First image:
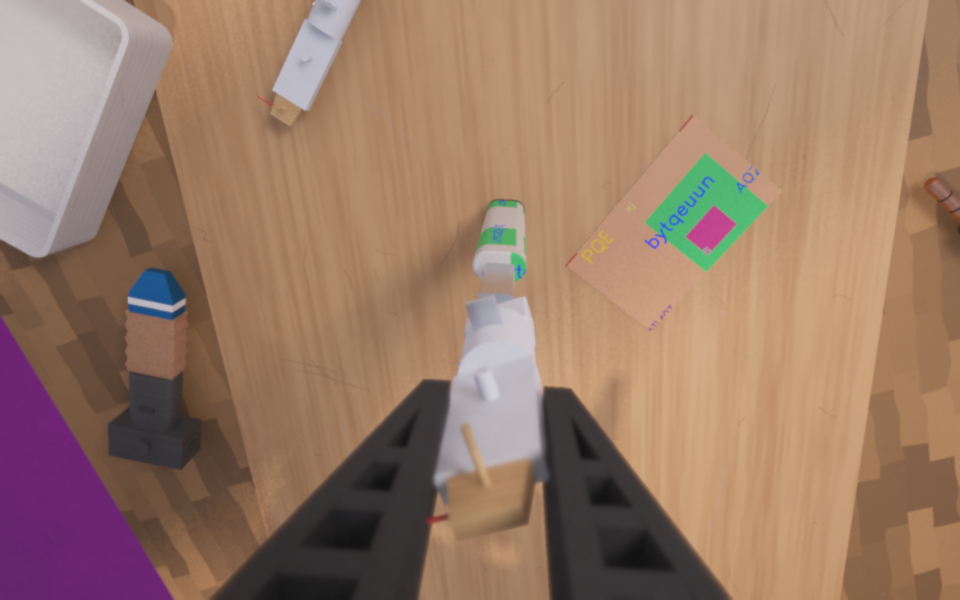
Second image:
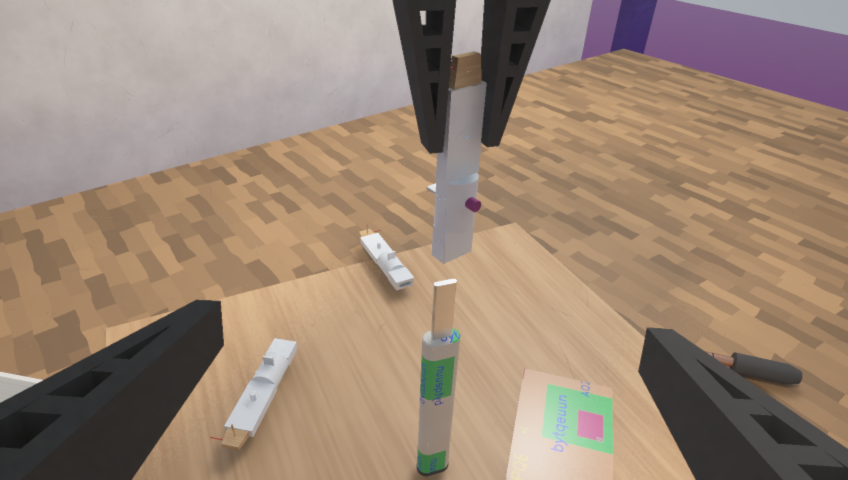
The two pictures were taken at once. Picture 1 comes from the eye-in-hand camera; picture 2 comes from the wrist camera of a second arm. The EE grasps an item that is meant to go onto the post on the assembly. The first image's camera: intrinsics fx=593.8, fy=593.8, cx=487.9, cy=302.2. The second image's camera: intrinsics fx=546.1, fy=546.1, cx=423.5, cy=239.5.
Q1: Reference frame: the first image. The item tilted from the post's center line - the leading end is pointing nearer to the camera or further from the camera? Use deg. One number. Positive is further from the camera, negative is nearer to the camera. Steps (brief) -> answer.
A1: Leading end at [500, 317]
50 mm back along its center line: [494, 421]
If it were straight, that would be at [491, 427]
The difference has a component of 5.7 px nearer to the camera
At about 5.37 px/mm, that's 5.7 / 5.37 = 1.1 mm
Its tail end leans asin(1.1 / 50) = 1° that way, so its leading end points further from the camera
So: +1

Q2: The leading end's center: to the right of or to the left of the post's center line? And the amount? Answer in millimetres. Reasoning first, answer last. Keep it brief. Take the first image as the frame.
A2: Leading end at [500, 317], post at [495, 298]
Gap along the axis ≈ 14.0 mm
Pushed straight on, it lands at [502, 299]
Its miss has a component of 6.7 px to the right
Scale that way ≈ 3.78 px/mm
Offset = 6.7 / 3.78 = 1.8 mm
So: Right, 1.8 mm

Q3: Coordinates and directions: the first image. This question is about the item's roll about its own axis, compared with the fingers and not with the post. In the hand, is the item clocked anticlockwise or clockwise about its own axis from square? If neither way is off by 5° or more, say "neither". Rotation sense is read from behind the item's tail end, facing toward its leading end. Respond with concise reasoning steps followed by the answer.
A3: Across its leading end, its midline runs from [472, 325] to [529, 309]
Square in the fingers, that would run from [471, 316] to [530, 319]
So it's rolled about 20° anticlockwise
So: Anticlockwise

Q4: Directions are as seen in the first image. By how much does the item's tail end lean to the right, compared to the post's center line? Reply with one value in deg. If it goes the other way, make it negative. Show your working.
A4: Leading end at [500, 317]
50 mm back along its center line: [494, 421]
If it were straight, that would be at [491, 427]
The difference has a component of 2.4 px to the right
At about 6.15 px/mm, that's 2.4 / 6.15 = 0.4 mm
Its tail end leans asin(0.4 / 50) = 0° that way
So: 0

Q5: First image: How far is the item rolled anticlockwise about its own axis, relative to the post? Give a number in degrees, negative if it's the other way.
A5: +20
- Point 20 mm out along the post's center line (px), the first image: [492, 326]
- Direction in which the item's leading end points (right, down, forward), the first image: [0.04, -0.31, 0.95]
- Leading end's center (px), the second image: [451, 253]
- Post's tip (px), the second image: [445, 282]
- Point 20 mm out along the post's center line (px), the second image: [448, 241]
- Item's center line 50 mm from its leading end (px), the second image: [460, 130]
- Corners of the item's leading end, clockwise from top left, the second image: [430, 255], [459, 242], [472, 251], [443, 264]
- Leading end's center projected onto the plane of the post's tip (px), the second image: [449, 281]

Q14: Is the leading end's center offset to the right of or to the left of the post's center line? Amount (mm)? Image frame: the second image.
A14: Right, 1.7 mm

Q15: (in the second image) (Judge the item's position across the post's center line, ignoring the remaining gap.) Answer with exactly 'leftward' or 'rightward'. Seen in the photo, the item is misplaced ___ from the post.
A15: rightward
